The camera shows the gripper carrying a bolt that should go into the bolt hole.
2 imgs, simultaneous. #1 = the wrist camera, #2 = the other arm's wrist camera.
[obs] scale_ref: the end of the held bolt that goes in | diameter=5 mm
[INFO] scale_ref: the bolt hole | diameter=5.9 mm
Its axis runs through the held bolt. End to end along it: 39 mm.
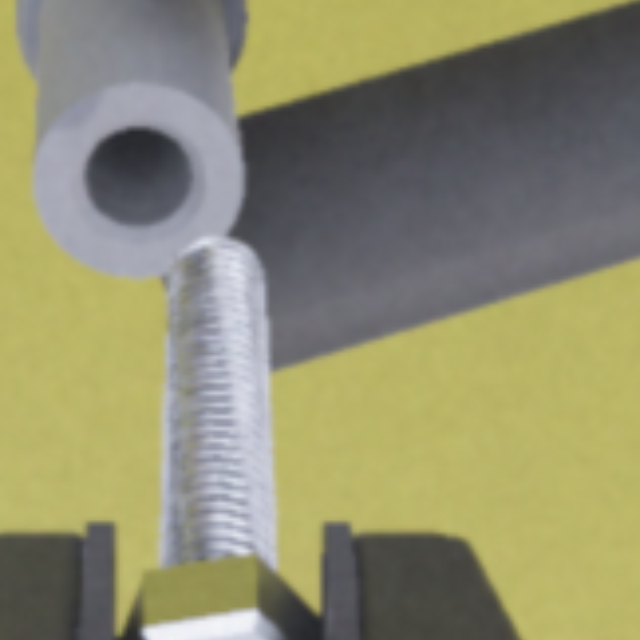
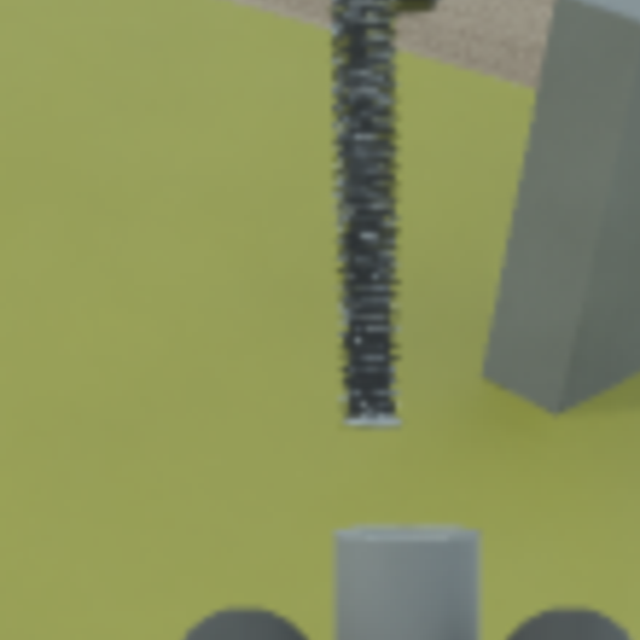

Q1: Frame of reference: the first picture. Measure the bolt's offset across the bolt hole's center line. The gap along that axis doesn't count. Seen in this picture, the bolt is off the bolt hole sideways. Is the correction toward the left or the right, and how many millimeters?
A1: Toward the left, 3.7 mm
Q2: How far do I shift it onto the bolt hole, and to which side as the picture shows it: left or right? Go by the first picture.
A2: 3.7 mm to the left
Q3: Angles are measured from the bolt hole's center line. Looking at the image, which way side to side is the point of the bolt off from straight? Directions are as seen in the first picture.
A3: Right
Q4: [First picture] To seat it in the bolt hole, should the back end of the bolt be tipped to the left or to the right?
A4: right
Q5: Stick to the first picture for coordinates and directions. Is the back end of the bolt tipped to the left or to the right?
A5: left
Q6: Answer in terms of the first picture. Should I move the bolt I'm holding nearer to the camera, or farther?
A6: I should move it nearer.
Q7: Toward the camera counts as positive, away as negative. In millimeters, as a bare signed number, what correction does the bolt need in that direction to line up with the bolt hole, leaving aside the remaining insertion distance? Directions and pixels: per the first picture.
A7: 2.2
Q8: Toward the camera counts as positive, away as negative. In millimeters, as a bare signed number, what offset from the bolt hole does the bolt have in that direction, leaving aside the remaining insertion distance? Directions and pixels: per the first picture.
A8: -2.2
